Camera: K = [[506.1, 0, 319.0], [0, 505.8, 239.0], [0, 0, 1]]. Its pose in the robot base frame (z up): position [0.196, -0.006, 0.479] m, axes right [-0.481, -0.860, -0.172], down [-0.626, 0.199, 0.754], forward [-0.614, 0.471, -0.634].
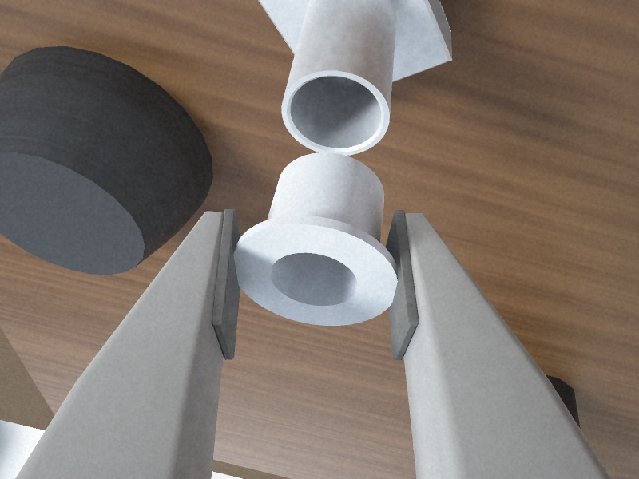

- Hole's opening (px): (335, 116)
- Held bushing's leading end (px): (330, 194)
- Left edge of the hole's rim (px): (289, 109)
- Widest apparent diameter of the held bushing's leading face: 107 px
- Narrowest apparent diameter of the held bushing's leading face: 76 px
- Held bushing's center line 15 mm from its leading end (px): (319, 248)
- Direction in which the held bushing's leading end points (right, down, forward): [0.15, -0.75, 0.64]
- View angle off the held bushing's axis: 45°
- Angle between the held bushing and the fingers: 11°
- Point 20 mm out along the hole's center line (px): (325, 175)
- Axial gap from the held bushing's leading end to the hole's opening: 29.1 mm
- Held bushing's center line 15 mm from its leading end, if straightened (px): (321, 252)
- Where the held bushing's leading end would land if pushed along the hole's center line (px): (344, 104)

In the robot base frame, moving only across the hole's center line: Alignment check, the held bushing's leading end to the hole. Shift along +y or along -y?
+y

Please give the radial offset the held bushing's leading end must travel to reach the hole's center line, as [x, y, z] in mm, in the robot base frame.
[-2.5, 3.9, -0.2]

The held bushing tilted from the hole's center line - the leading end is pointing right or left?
Right

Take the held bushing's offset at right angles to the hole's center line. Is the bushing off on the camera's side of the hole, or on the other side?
the camera's side

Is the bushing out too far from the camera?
No

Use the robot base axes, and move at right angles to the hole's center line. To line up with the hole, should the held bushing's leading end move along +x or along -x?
-x
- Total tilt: 5°
